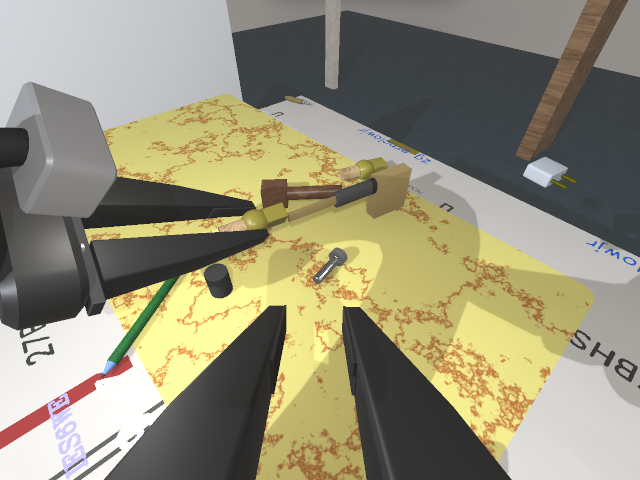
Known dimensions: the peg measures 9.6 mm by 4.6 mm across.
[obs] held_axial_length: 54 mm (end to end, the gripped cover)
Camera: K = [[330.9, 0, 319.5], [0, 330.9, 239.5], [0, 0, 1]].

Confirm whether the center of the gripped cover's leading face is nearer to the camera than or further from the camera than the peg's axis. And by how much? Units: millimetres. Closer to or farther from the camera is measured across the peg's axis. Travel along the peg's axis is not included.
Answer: Hard to tell from this view: somewhere between 9.0 mm nearer and 3.0 mm further. A closer look or another angle would help.
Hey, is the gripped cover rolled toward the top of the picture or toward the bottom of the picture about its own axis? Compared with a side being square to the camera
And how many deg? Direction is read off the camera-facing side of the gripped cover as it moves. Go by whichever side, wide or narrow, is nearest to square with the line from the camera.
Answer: Up, 16°
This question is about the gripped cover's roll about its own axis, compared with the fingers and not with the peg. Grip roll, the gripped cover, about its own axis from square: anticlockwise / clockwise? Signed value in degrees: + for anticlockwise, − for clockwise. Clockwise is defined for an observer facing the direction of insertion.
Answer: -11
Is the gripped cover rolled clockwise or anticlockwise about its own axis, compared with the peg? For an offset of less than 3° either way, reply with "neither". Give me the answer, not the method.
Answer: Clockwise
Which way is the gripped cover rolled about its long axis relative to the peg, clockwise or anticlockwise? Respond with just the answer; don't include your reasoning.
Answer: Clockwise
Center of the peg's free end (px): [288, 217]
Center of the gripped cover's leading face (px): [283, 212]
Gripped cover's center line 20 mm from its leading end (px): [261, 220]
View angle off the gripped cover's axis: 73°
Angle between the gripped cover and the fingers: 29°
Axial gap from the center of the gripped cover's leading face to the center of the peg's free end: 2.3 mm
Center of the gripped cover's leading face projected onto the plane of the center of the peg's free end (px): [285, 211]
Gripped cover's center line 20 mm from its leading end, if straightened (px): [261, 220]
